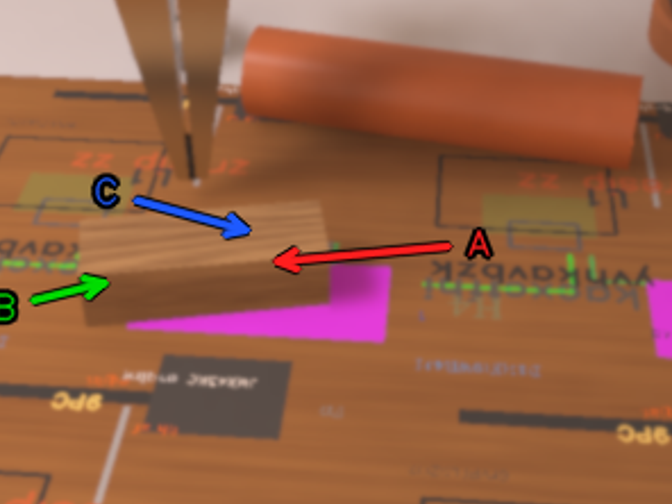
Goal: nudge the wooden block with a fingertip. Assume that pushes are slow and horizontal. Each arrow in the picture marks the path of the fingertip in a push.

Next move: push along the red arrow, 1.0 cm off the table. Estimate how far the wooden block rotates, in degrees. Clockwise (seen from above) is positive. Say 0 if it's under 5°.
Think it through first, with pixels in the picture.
The push goes from (448, 246) to (278, 261).
In the picture, it goes mostly left.
The center of mass is at (205, 262). Projected to the push's height, it's at (205, 268).
The push's line passes through the center of mass.
Pushing left, through the center of mass, slides it with almost no turn.
Answer: 0
